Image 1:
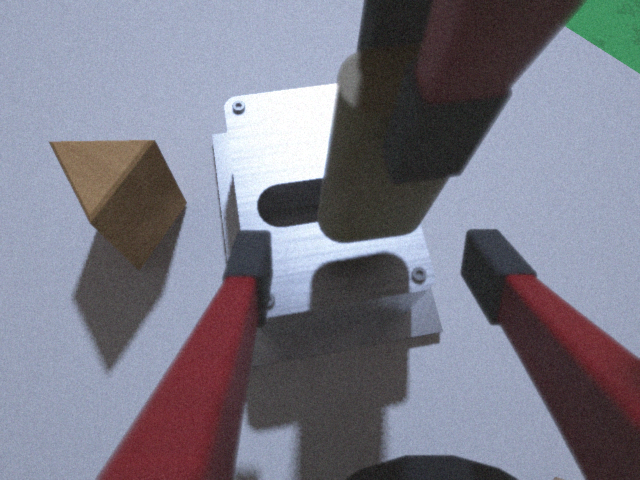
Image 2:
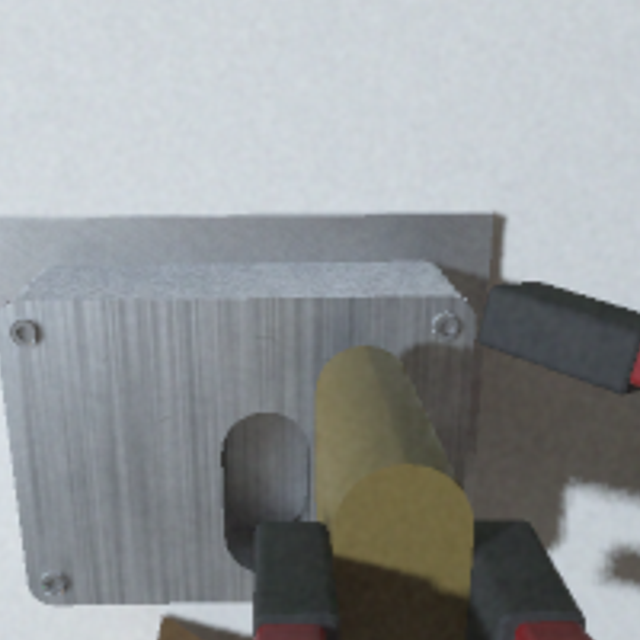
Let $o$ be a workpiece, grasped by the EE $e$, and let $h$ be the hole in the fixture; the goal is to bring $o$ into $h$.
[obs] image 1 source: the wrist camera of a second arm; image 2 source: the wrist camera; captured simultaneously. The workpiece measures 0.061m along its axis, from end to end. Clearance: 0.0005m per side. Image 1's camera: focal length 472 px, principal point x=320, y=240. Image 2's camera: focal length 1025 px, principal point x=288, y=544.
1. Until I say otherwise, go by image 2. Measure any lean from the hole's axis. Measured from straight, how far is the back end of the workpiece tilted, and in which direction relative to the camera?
1.9°, toward the camera
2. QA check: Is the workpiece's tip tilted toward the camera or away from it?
The tip is tilted 1.9° away from the camera.
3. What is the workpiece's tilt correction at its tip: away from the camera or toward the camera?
The tip needs 1.9° toward the camera.
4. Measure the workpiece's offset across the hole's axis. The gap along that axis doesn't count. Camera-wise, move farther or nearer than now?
Farther
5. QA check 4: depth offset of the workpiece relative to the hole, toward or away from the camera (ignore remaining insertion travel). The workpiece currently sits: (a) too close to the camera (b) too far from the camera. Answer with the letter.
a
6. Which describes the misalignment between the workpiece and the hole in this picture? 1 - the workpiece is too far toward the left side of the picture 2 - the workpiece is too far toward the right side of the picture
2
